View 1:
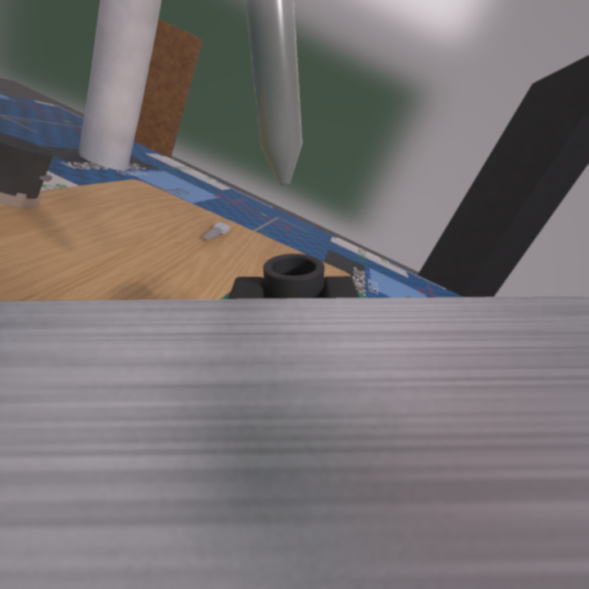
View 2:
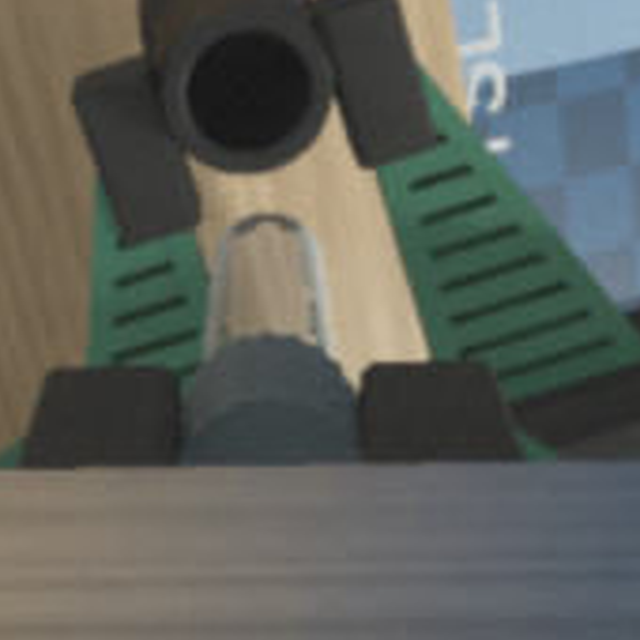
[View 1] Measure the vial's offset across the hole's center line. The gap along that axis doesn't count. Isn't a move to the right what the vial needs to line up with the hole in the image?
Yes
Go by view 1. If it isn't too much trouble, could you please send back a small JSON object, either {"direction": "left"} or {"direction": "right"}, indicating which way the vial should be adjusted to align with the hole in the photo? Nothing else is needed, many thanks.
{"direction": "right"}
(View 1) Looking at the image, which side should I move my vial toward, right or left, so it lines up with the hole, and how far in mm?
Right, 2.3 mm
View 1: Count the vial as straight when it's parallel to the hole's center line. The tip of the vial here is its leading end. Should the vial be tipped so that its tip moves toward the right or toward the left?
Its tip should move toward the left.
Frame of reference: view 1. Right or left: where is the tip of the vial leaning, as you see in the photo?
right
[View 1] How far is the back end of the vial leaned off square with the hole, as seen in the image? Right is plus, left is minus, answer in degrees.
-4°
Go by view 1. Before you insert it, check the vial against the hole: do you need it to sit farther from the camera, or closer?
Farther
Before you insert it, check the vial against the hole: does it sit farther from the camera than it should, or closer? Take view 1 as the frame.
Closer
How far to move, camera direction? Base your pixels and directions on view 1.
5.8 mm away from the camera.
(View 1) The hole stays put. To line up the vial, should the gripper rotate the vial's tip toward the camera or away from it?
Rotate the tip 6° away from the camera.
